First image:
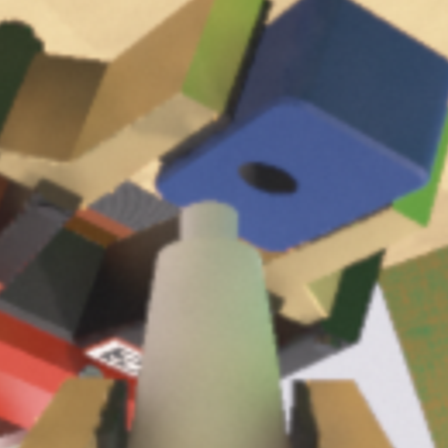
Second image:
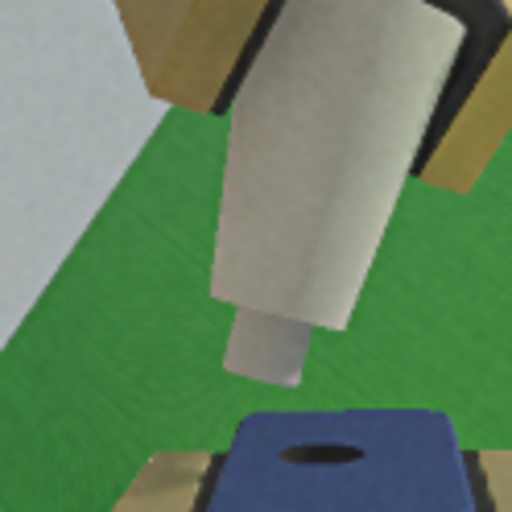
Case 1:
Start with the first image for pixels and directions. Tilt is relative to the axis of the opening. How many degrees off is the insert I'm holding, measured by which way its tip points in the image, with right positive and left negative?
-17.0°

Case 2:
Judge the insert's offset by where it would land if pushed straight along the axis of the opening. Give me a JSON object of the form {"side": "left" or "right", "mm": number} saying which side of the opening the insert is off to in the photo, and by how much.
{"side": "left", "mm": 5.6}

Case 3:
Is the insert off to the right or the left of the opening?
It's off to the left.
